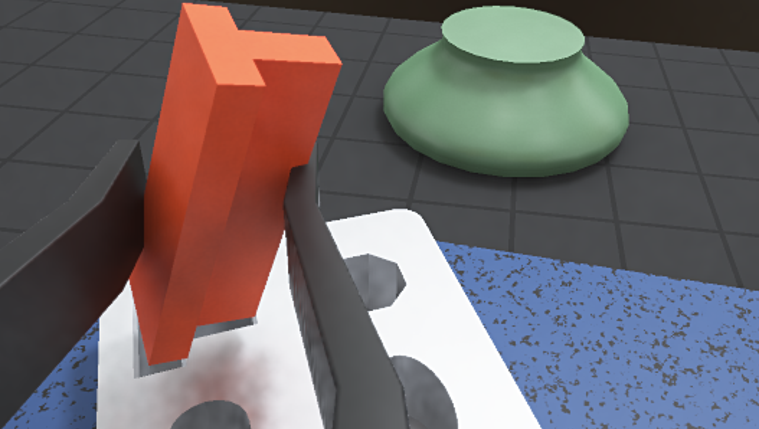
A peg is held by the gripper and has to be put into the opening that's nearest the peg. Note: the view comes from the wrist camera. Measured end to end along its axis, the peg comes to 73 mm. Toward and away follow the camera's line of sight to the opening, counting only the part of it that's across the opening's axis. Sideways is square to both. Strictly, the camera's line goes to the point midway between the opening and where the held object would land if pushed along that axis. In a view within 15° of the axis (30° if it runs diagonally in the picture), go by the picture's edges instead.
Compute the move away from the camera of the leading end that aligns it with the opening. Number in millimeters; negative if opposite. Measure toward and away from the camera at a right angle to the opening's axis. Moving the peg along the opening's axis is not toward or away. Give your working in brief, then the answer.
Leading end at (196, 309), opening at (195, 319)
Gap along the axis ≈ 10.7 mm
Pushed straight in, it lands at (201, 342)
Its miss has a component of 23.5 px nearer to the camera
Scale that way ≈ 2.91 px/mm
Offset = 23.5 / 2.91 = 8.1 mm
So: 8.1
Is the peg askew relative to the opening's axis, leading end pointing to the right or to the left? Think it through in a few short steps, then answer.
Leading end at (196, 309)
50 mm back along its center line: (242, 144)
If it were straight, that would be at (164, 124)
The difference has a component of 71.9 px to the right
At about 5.39 px/mm, that's 71.9 / 5.39 = 13.3 mm
Its upper end leans asin(13.3 / 50) = 15° that way, so its leading end points to the left
So: left
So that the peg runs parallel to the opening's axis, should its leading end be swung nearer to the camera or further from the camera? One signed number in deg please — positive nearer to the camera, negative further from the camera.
10
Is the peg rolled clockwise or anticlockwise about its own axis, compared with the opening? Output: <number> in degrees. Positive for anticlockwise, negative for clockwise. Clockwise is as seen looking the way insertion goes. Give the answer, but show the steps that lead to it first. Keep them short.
Across its leading end, its midline runs from (137, 318) to (249, 301)
Matched to the opening, that would run from (136, 311) to (251, 307)
So it's rolled about 8° anticlockwise
So: 8
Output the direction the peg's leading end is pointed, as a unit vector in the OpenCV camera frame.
[-0.38, 0.78, 0.50]
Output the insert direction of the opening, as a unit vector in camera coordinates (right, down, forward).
[-0.07, 0.86, 0.50]
